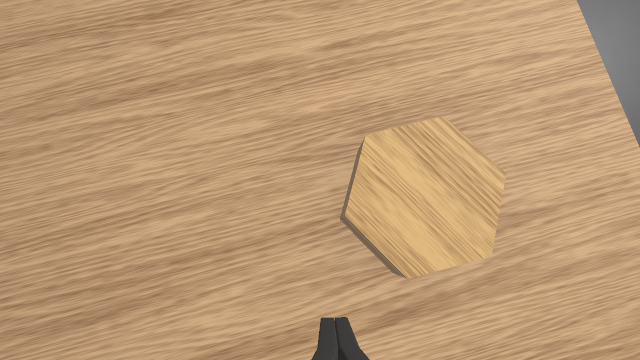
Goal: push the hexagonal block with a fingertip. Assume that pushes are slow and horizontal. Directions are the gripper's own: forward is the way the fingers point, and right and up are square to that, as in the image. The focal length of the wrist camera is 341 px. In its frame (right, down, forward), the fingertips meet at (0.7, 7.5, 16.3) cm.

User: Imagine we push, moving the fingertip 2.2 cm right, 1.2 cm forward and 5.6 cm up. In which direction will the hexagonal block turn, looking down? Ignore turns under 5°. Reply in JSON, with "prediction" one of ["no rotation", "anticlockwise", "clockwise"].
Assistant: {"prediction": "clockwise"}

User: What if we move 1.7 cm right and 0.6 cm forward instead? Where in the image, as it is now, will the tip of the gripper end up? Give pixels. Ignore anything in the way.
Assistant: (367, 331)
